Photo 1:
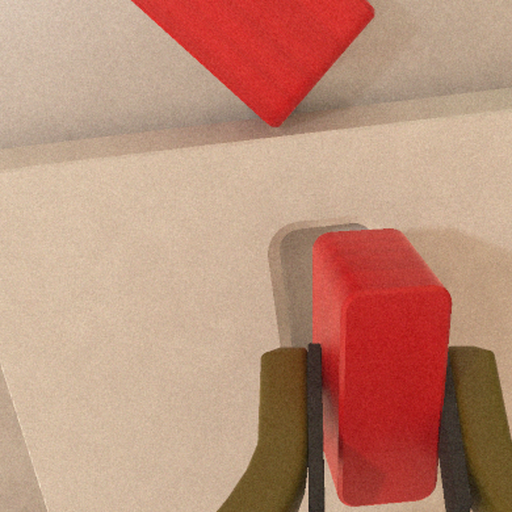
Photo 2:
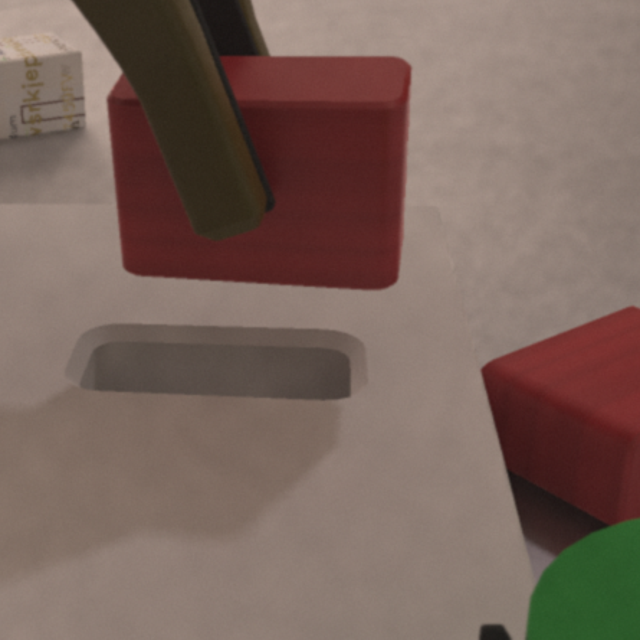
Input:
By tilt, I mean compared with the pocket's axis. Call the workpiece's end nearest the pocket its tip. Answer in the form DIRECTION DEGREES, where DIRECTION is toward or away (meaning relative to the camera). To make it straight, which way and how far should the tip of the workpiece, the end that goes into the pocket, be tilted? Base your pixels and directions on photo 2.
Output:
toward 8
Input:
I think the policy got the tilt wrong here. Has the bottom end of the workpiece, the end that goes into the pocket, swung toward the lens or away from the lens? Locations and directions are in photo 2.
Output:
away
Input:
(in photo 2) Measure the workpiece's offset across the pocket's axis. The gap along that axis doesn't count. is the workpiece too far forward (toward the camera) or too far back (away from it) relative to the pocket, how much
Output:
too far forward, 4.0 mm
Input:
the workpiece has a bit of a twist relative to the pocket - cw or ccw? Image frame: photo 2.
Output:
cw
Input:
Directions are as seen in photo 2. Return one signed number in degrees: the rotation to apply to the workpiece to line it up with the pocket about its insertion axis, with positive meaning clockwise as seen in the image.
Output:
-6
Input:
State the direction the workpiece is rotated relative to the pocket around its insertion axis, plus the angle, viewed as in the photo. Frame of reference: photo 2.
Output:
clockwise, 6°
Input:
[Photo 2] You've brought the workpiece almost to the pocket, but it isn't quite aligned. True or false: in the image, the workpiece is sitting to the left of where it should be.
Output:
False
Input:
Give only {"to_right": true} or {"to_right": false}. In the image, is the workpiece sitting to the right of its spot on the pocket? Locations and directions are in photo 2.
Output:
{"to_right": true}
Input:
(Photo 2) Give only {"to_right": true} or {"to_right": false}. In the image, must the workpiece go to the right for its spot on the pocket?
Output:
{"to_right": false}
